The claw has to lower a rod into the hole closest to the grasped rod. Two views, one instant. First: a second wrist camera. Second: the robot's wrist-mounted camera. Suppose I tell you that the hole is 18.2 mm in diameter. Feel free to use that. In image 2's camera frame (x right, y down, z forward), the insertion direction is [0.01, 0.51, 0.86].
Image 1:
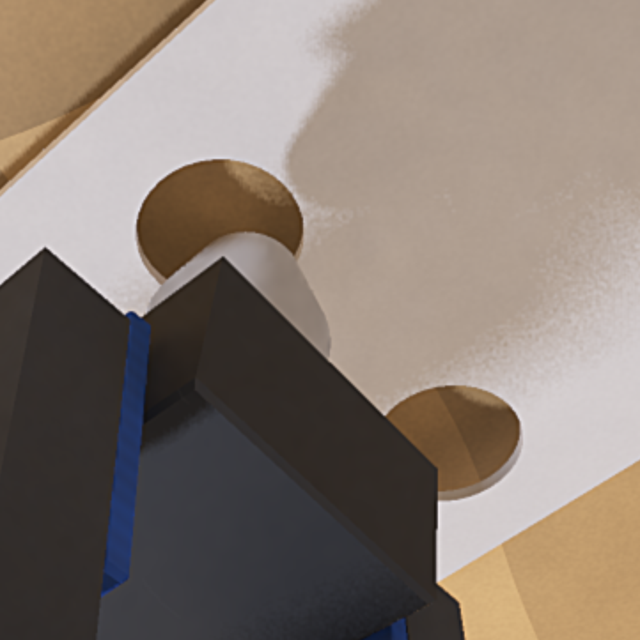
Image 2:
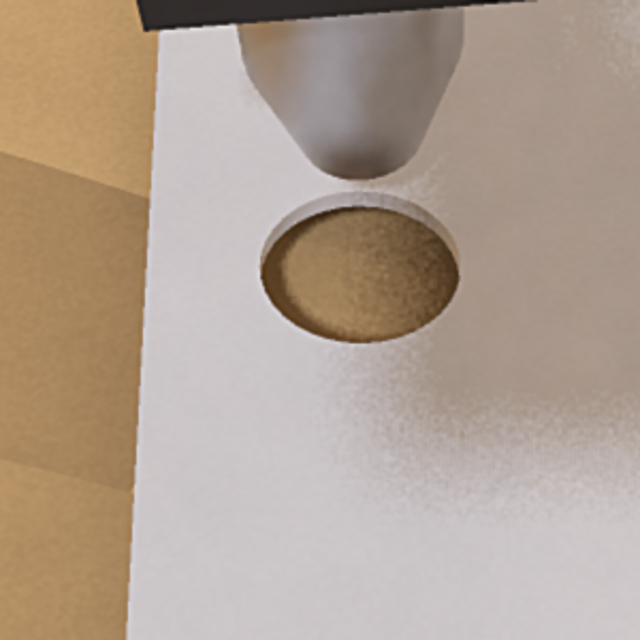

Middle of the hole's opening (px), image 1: (219, 235)
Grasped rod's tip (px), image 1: (247, 278)
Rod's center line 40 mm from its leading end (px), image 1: (194, 551)
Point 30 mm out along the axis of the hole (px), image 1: (219, 405)
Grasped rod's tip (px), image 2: (361, 130)
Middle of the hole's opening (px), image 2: (360, 265)
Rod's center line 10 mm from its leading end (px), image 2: (352, 45)
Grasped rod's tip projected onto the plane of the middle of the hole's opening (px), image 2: (360, 234)
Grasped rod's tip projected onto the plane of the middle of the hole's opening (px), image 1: (246, 214)
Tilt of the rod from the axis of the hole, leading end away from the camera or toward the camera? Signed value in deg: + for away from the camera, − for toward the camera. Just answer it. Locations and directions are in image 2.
5
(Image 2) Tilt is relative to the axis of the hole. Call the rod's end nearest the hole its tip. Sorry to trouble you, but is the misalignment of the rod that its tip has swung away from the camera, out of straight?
Yes
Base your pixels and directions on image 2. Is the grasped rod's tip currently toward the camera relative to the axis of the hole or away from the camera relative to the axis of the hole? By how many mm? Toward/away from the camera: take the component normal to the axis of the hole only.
Away, 3.8 mm
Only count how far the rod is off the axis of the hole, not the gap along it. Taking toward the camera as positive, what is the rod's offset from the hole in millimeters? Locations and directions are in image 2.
-3.8 mm
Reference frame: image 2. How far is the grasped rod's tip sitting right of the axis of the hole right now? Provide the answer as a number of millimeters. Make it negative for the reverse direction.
-0.1
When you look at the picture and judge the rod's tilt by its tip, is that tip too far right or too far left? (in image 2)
The tip is too far right.
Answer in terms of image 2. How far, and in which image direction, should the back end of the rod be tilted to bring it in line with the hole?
5° to the right
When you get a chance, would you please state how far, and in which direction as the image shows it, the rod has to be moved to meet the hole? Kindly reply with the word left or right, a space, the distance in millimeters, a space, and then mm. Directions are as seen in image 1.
left 2.8 mm
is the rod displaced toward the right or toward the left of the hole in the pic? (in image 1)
toward the right
